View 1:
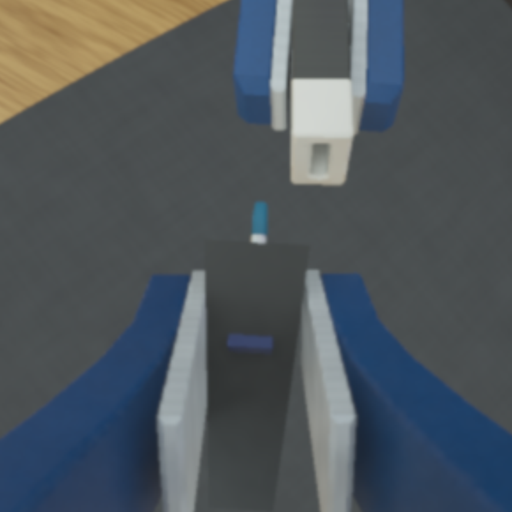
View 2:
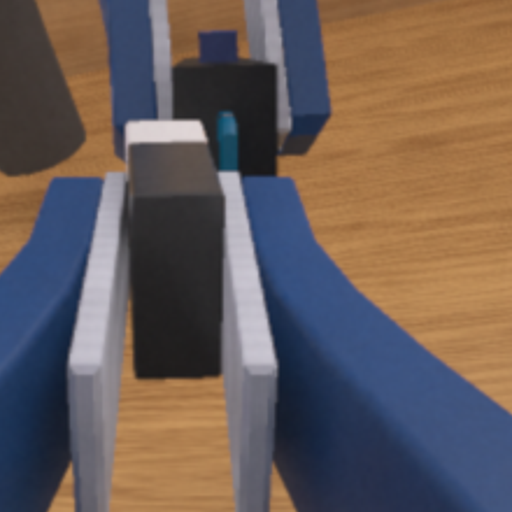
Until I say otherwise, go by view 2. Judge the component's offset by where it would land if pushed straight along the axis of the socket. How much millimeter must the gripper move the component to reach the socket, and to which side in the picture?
8 mm to the left
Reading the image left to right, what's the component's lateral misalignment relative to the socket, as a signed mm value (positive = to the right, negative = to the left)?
+8 mm
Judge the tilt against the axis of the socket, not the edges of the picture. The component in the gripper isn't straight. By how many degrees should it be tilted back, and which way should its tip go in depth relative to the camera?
1.6°, tip away from the camera
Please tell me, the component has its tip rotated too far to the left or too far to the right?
Too far to the left.
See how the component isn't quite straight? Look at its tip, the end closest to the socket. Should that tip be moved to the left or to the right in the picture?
Right
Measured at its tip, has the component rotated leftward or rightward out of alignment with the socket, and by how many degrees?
Leftward, 2.0°
